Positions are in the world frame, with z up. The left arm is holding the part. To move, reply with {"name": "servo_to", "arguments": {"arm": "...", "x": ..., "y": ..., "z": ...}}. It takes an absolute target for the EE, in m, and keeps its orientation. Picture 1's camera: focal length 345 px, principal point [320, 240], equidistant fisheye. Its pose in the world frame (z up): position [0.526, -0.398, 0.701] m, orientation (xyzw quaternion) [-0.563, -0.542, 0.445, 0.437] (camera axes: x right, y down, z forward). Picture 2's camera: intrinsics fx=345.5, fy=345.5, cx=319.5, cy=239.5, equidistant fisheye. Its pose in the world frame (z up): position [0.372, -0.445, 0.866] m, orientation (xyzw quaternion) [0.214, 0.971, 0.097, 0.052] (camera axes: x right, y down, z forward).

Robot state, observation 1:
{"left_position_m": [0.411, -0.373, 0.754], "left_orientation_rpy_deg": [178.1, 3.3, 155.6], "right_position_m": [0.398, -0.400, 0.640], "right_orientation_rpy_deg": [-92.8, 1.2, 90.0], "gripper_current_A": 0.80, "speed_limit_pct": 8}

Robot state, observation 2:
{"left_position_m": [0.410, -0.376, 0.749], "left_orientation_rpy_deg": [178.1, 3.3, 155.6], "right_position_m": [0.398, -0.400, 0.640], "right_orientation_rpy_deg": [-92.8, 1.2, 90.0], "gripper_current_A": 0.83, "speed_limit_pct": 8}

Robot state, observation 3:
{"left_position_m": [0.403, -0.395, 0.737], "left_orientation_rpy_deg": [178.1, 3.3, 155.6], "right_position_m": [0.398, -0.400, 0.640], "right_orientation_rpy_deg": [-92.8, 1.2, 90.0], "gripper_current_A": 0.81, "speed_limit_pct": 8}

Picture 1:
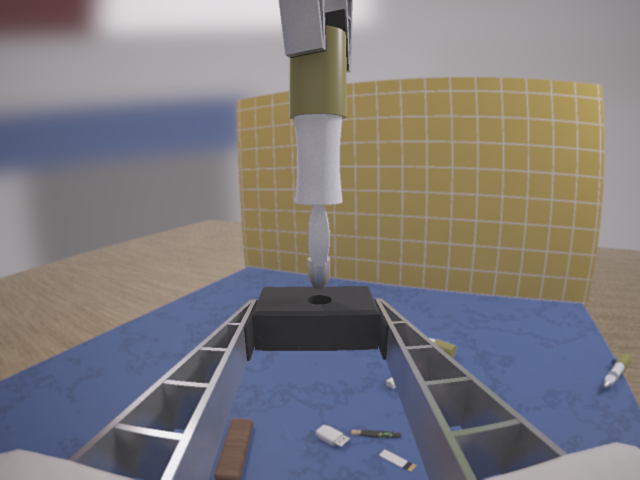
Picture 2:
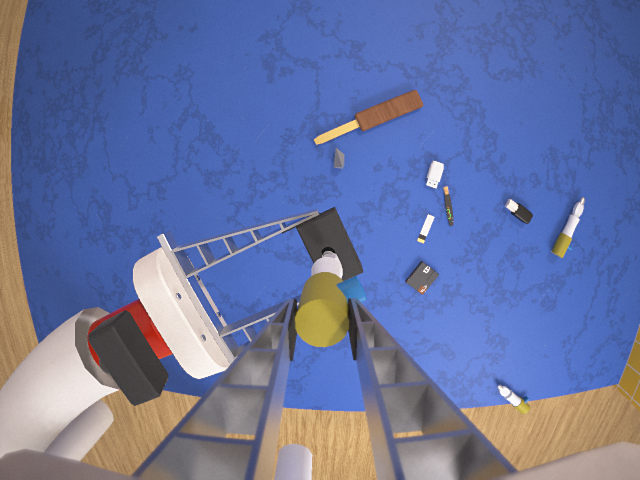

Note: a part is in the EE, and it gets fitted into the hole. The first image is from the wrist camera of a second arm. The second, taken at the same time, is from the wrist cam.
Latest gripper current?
0.81 A
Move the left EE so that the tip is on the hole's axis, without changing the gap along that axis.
{"name": "servo_to", "arguments": {"arm": "left", "x": 0.403, "y": -0.395, "z": 0.737}}
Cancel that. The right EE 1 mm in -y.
{"name": "servo_to", "arguments": {"arm": "right", "x": 0.398, "y": -0.401, "z": 0.640}}
